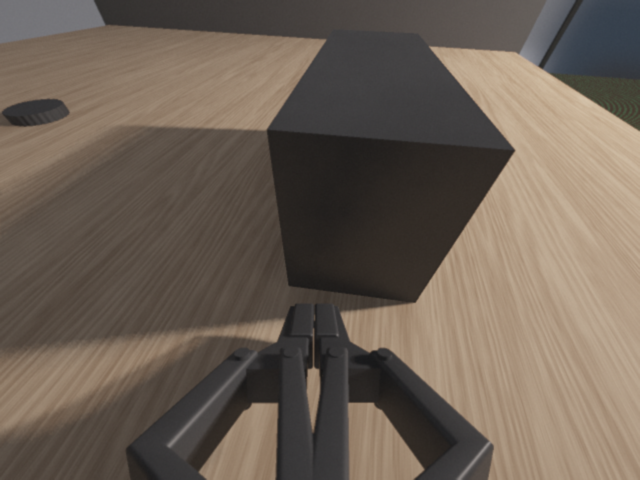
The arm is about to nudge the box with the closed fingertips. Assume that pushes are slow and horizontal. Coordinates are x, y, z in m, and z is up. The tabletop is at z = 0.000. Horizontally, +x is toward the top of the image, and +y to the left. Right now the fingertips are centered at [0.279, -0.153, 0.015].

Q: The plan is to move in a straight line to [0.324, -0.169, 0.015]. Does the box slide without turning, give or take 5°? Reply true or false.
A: true

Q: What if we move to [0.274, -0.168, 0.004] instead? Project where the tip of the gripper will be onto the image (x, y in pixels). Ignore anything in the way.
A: [345, 337]

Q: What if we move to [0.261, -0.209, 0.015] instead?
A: [445, 359]
